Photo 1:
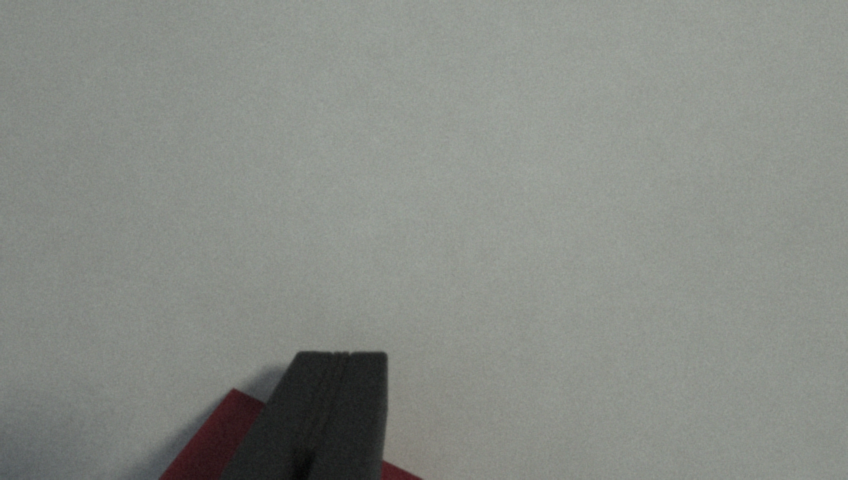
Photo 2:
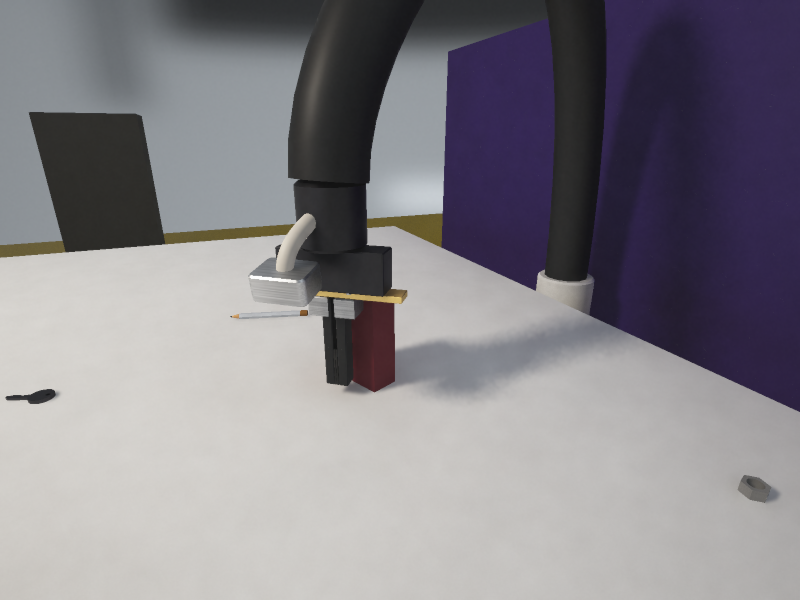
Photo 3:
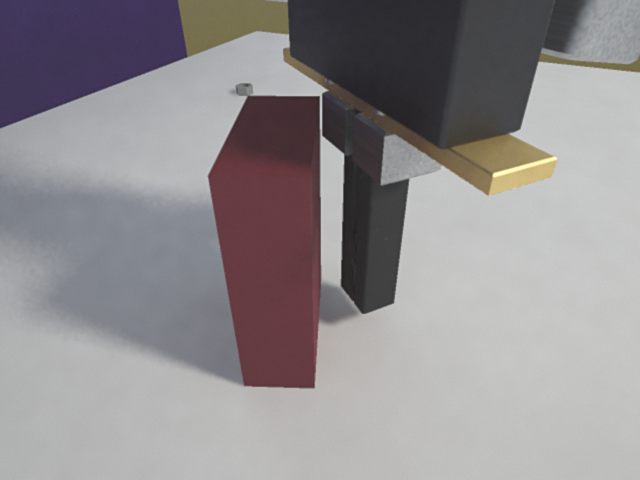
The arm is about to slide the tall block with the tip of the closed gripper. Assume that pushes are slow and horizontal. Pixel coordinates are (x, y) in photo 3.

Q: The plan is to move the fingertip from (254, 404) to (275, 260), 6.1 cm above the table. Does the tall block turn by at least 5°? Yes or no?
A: No
